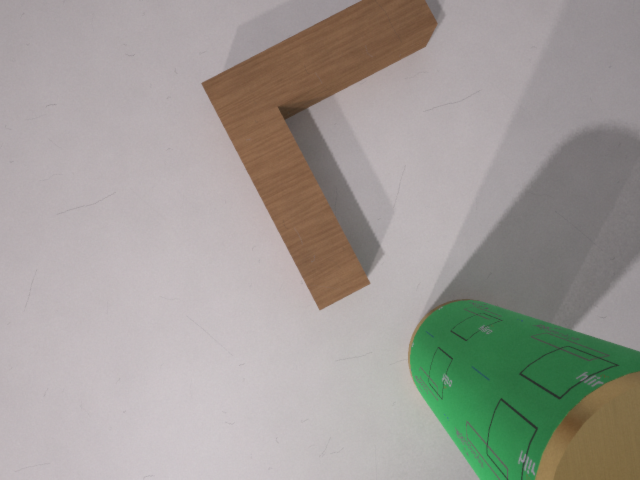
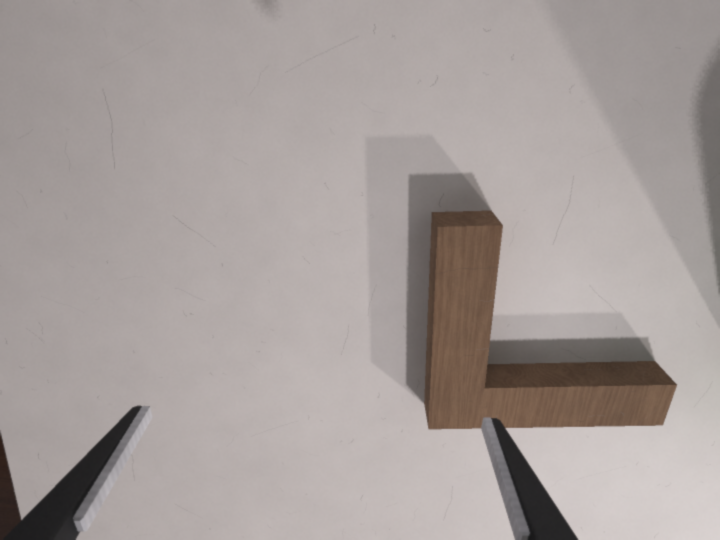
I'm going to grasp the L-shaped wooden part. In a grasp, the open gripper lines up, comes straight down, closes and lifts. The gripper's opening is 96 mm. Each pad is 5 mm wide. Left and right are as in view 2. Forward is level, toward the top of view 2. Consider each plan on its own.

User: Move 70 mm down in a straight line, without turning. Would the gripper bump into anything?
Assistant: No

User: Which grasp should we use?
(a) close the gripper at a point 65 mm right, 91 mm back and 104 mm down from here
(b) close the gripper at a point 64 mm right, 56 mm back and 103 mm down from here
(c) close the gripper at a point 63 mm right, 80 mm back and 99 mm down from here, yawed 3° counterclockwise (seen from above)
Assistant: (b)

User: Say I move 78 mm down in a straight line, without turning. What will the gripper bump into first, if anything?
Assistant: Nothing

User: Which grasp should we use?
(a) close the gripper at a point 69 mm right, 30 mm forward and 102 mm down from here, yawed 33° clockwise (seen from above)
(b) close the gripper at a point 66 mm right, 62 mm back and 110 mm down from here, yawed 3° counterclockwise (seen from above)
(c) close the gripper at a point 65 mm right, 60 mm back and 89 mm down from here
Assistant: (b)

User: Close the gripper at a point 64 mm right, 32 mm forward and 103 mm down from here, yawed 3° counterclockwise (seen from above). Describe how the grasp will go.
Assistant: The fingers miss it, and close on air.

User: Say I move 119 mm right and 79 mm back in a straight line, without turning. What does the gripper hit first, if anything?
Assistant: Nothing
